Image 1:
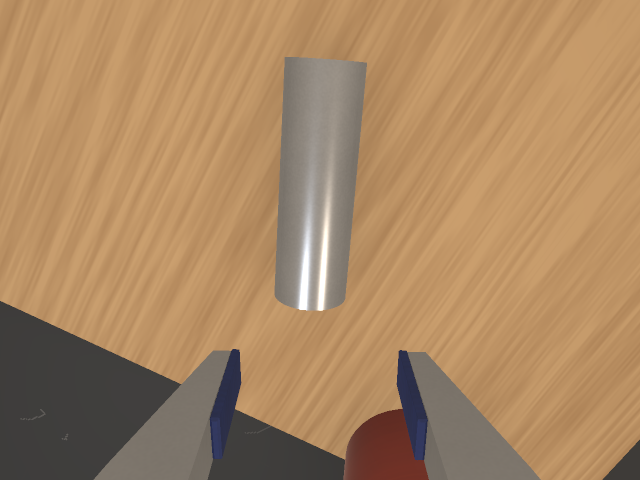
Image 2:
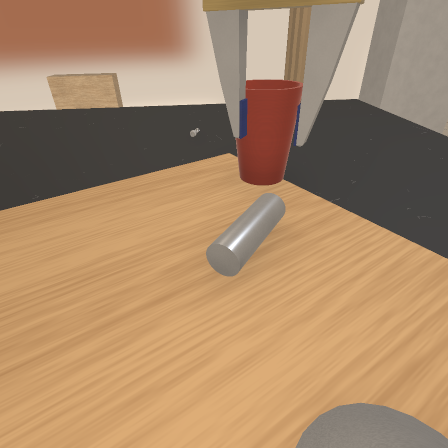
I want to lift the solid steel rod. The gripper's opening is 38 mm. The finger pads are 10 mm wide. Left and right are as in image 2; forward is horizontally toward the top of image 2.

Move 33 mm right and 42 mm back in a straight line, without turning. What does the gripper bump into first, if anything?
Nothing
